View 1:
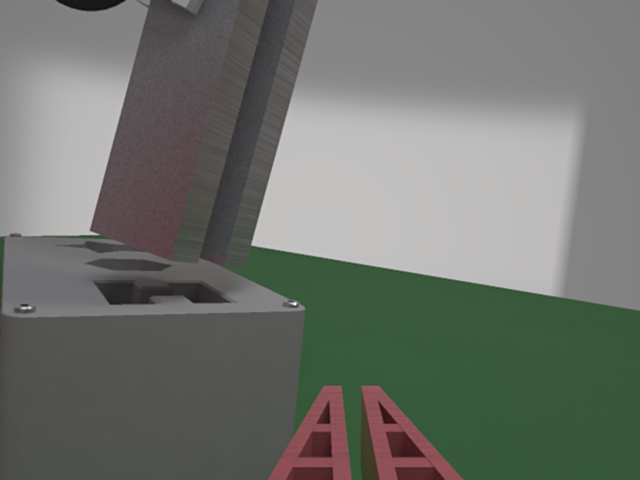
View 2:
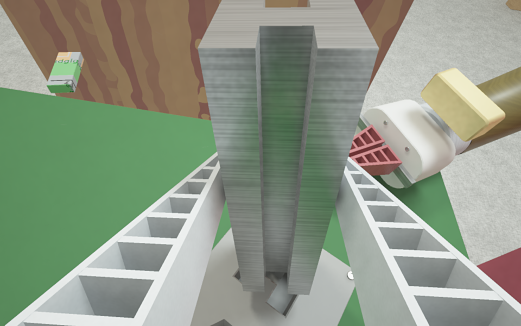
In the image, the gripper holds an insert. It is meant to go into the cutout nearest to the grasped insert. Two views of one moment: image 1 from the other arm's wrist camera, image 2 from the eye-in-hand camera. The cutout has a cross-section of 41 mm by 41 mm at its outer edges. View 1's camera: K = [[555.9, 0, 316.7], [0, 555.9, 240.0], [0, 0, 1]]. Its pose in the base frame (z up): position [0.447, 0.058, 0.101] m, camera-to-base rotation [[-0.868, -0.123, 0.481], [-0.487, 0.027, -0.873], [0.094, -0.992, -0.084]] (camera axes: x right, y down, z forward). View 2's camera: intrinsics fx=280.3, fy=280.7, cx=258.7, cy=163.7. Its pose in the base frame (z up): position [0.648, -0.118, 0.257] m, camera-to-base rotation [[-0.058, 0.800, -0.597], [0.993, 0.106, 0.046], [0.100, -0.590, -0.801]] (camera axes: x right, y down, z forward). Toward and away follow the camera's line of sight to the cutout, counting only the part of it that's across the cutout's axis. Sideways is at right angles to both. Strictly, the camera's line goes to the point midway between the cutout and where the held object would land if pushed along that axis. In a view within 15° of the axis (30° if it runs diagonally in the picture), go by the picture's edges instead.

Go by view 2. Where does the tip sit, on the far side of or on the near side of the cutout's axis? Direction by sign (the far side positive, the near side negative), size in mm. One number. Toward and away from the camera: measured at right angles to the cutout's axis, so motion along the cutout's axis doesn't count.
0.0
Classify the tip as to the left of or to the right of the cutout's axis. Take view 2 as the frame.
left
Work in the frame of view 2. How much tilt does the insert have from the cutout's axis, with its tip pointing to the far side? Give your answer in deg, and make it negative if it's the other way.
-3
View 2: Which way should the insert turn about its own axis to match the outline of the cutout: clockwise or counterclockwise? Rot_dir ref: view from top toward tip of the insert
clockwise
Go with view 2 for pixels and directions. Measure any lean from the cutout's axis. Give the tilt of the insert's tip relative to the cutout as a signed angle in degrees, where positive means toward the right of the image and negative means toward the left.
+10°
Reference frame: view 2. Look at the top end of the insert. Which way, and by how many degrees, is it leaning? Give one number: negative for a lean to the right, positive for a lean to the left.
+10°
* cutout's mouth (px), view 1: (162, 290)
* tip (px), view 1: (170, 250)
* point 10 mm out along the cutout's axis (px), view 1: (164, 263)
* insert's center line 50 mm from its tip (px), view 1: (206, 116)
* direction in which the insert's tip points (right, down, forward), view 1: [-0.27, 0.96, 0.02]
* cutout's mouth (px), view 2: (275, 269)
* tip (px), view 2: (276, 261)
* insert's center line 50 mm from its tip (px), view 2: (278, 218)
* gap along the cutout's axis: 14.8 mm
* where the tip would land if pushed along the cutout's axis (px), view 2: (273, 268)
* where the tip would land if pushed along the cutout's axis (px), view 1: (167, 290)
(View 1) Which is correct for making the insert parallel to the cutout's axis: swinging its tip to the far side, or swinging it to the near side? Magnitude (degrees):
far side, 1°
